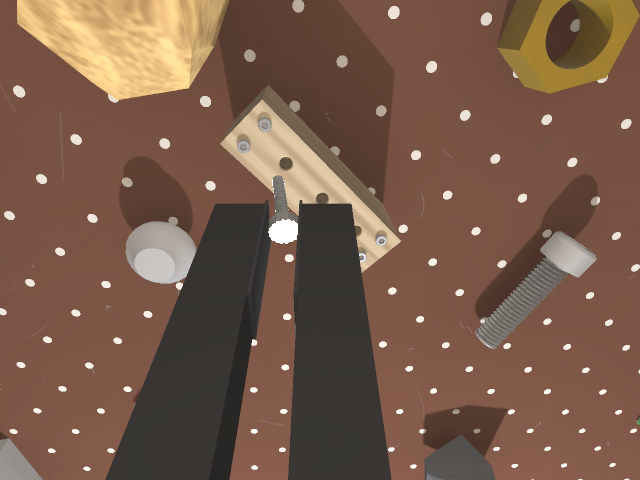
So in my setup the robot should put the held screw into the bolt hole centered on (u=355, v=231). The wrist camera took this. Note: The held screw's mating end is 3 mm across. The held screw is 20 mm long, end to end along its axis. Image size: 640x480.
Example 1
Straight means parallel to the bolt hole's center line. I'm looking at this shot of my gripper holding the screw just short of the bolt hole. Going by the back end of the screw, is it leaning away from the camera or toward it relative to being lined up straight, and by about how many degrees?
Away from the camera, 17°
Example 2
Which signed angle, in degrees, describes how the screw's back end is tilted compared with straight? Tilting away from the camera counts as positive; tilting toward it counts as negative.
+17°
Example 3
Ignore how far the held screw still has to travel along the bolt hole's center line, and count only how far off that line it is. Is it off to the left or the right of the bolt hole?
left
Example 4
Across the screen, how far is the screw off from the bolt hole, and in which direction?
20.0 mm to the left
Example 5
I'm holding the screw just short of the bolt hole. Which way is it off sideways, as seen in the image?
Left.
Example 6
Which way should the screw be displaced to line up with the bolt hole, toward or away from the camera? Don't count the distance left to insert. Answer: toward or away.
away
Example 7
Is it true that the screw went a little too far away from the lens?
No
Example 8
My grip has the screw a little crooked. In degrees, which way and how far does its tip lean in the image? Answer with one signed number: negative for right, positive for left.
3°
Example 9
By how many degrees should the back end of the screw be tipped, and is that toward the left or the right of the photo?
3°, toward the left.
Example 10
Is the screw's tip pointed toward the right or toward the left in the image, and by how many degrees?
Toward the left, 3°
